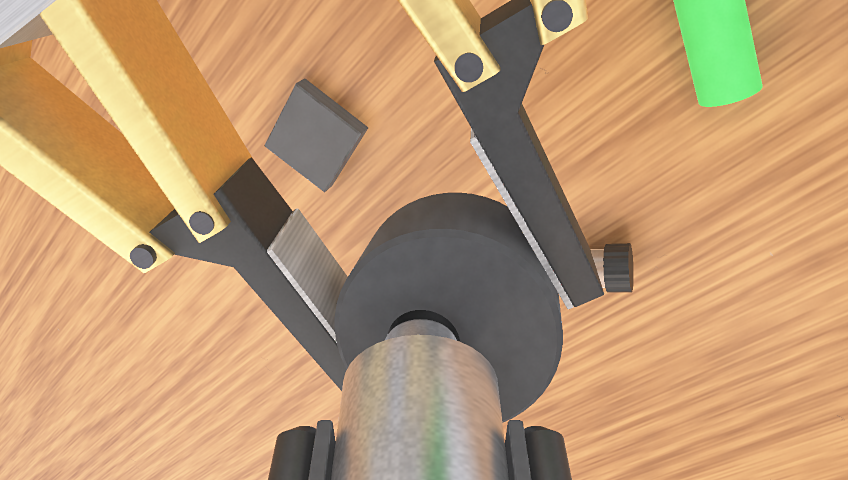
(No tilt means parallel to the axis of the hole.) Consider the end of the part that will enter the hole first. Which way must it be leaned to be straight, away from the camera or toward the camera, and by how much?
Away from the camera, 15°

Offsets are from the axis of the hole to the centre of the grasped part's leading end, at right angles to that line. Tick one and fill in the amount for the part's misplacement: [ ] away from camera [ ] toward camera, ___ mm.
Toward camera, 1.9 mm

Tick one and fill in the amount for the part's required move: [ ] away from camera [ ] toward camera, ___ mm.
Away from camera, 1.9 mm

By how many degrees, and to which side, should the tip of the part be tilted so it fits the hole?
12° to the right

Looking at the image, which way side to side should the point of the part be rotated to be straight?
Right
